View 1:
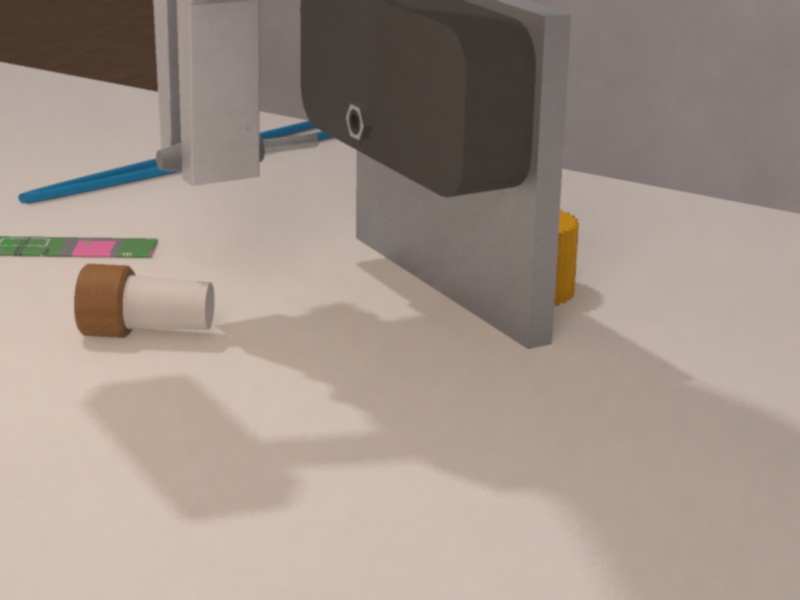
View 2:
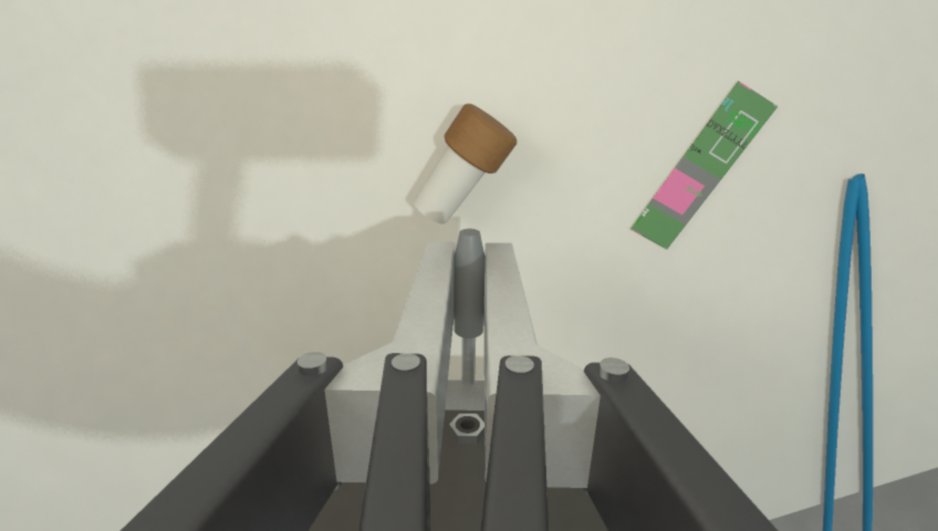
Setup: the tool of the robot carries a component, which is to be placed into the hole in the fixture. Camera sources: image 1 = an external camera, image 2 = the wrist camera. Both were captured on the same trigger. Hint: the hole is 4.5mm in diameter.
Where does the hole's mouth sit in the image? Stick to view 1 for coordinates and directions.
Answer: (354, 122)
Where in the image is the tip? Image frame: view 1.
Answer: (317, 140)
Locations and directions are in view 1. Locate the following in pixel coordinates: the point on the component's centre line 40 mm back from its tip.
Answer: (184, 157)
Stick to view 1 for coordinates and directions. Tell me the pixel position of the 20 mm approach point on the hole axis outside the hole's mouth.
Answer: (291, 129)
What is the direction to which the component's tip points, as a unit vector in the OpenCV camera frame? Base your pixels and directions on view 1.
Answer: [0.87, -0.16, 0.46]
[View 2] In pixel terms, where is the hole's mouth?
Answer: (467, 424)
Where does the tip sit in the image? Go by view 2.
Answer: (468, 383)
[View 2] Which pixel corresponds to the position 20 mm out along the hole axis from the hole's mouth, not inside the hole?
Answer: (468, 368)
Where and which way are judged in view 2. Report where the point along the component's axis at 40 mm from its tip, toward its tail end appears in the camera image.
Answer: (469, 257)
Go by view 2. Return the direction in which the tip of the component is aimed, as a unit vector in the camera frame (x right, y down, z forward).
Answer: [-0.01, 0.91, 0.42]
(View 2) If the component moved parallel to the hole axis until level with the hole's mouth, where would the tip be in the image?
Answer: (468, 415)
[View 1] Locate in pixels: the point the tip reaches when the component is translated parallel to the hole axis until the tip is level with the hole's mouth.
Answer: (354, 135)
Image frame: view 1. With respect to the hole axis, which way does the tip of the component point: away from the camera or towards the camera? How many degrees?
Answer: 0°
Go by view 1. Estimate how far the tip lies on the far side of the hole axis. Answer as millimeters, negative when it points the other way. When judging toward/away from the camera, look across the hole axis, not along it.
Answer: 1.2
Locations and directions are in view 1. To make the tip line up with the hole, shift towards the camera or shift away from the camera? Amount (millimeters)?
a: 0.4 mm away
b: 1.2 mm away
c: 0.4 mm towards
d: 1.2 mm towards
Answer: d
